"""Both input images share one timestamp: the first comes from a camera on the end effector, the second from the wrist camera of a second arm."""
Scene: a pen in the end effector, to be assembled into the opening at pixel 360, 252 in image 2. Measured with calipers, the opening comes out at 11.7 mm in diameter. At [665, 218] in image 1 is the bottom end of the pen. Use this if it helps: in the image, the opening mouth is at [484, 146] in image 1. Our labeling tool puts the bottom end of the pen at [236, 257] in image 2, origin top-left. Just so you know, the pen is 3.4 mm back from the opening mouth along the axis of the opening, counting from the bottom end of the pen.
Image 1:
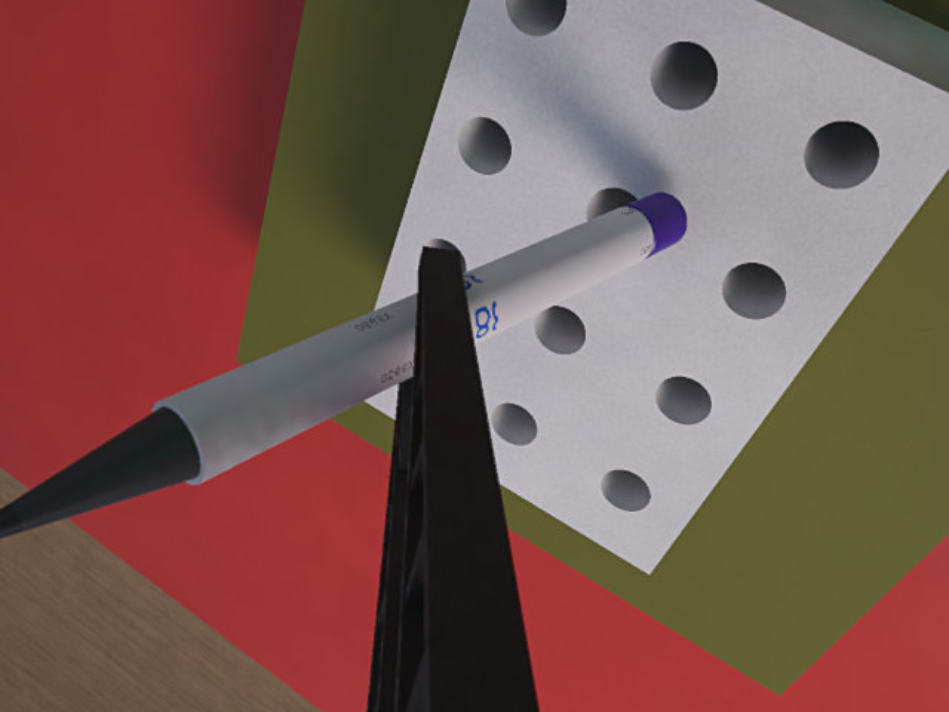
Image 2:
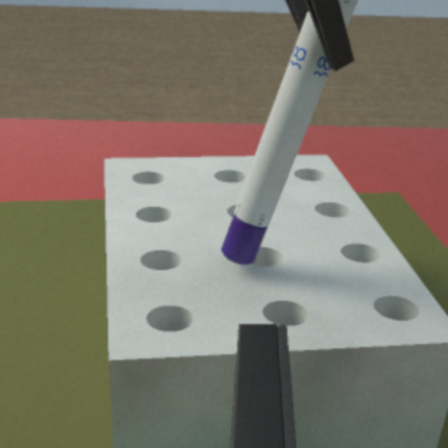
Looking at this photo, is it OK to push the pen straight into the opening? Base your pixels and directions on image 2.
Not yet. Tilt the pen's tail end 15° left and 7° closer to the camera, pivoting on its leading end. Shift the pen 34.6 mm right and 17.4 mm farther from the camera. Then guide it straight in.
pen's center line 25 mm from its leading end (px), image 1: [585, 254]
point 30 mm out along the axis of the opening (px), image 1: [410, 199]
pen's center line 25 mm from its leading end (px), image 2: [268, 175]
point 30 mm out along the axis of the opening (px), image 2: [377, 156]
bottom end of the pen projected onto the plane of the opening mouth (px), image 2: [235, 268]
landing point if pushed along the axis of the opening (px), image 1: [670, 211]
